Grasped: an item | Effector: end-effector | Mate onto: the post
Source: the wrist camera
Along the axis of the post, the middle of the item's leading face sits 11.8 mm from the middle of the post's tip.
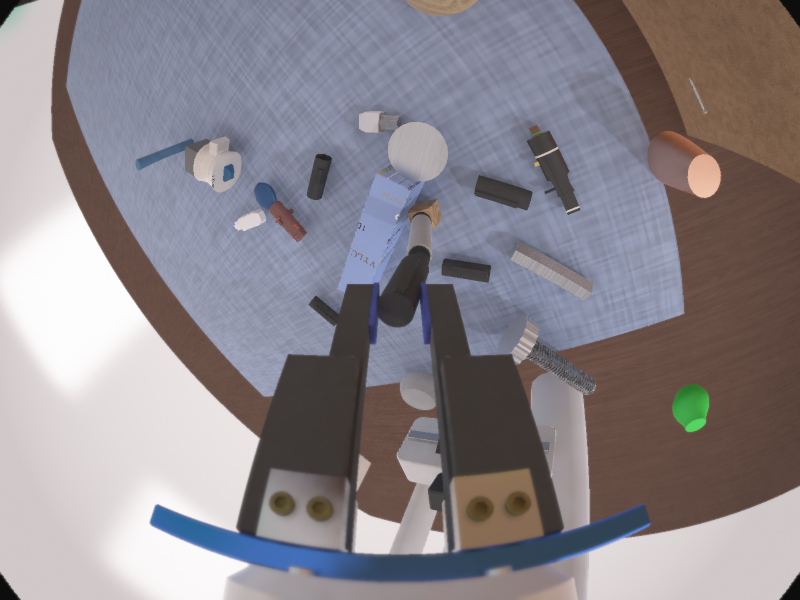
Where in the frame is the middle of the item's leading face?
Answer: (414, 268)
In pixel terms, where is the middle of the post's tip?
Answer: (418, 265)
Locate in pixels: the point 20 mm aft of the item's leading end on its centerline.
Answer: (406, 285)
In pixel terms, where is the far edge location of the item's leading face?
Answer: (413, 282)
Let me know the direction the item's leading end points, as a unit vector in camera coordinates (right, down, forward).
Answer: [0.22, -0.48, 0.85]
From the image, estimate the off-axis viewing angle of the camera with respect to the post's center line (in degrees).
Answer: 27
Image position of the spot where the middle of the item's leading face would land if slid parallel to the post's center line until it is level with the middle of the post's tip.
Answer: (415, 258)
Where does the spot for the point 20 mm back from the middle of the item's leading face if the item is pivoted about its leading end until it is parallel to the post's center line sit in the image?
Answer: (412, 288)
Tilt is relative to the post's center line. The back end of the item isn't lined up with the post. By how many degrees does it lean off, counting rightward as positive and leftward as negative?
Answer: -8°
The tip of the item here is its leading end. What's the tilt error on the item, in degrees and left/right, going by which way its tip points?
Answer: 8° right
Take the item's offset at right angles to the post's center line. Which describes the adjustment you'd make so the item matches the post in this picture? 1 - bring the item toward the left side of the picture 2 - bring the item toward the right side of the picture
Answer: 2
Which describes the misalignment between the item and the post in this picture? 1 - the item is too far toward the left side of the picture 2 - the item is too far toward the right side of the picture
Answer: 1
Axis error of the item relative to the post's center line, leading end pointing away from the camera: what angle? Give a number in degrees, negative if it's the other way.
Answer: 4
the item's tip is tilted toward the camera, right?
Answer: no
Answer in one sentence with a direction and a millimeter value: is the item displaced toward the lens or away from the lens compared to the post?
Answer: It is displaced 4 mm toward the lens.
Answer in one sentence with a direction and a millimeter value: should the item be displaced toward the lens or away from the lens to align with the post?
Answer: It should be displaced 4 mm away from the lens.
